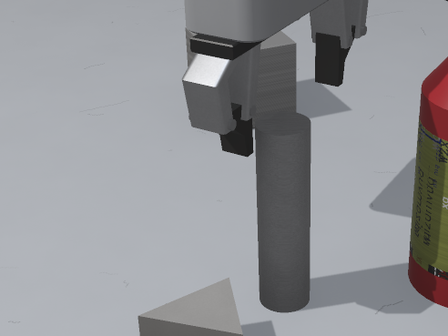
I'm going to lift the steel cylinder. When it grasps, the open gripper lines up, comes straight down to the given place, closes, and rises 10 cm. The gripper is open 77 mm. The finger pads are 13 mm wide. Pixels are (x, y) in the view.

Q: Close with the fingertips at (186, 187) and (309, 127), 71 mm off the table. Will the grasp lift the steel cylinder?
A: No.
